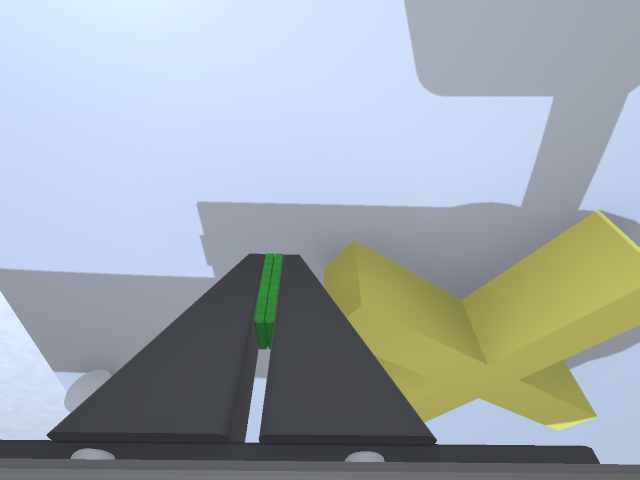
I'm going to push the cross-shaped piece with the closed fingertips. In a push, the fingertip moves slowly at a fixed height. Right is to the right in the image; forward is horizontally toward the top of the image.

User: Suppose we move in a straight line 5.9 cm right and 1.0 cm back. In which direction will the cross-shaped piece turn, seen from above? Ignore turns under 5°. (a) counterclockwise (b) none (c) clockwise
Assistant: c
